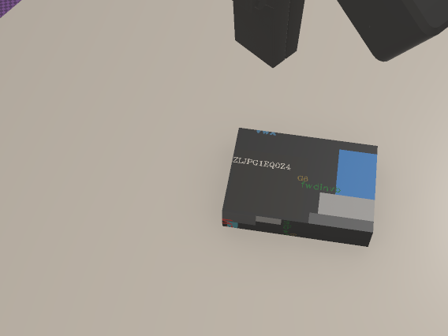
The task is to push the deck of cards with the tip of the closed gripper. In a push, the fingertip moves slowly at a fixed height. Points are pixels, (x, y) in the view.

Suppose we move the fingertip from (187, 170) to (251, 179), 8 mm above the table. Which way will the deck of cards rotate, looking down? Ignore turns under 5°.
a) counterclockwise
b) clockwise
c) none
c
